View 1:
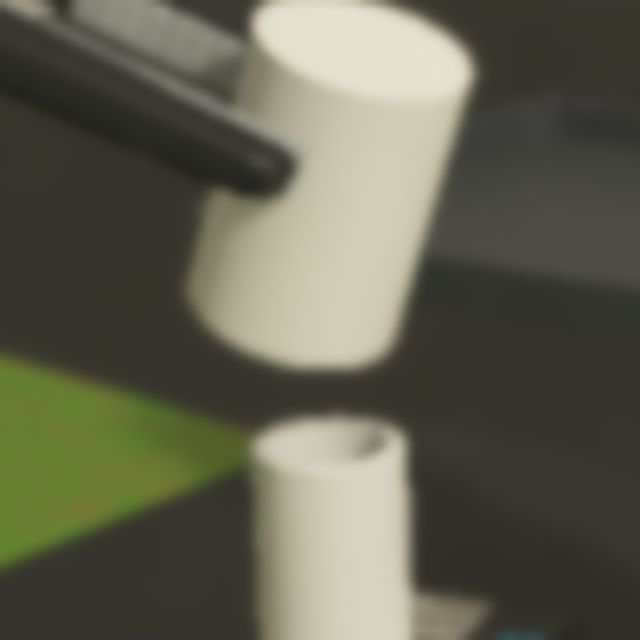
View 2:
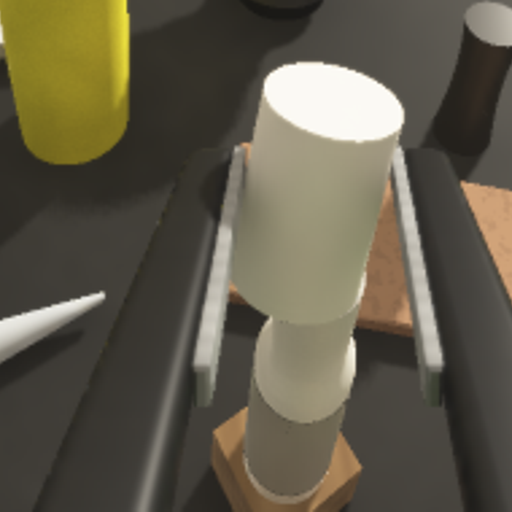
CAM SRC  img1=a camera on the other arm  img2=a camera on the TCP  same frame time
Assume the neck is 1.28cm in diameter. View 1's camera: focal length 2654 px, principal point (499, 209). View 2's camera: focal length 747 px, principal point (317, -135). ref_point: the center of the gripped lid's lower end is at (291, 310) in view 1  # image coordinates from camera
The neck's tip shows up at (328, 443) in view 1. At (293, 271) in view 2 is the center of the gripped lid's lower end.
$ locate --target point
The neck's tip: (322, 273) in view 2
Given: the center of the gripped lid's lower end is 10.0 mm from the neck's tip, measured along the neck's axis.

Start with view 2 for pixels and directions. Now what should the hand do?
Swing the gripped lid's top 3° left and 21° toward the camera, pivoting on its leading end. Move the gripped lid 4.0 mm right and 6.2 mm away from the camera. Then slide it straight on.
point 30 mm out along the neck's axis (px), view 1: (314, 99)
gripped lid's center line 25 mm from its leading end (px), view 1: (360, 56)
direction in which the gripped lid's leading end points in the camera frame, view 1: [-0.26, 0.86, 0.44]
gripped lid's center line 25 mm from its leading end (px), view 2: (332, 104)
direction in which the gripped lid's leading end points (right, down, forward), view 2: [-0.20, 0.96, 0.20]
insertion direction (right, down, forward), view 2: [-0.11, 0.84, 0.53]
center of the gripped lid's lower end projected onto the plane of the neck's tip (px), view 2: (287, 309)
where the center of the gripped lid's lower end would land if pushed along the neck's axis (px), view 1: (295, 419)
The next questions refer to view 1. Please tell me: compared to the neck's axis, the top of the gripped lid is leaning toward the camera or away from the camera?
toward
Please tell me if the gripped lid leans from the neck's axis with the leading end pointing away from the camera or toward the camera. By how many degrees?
away, 15°
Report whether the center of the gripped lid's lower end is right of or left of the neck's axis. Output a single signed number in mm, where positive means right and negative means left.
-2.7
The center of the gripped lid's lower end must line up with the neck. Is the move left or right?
right
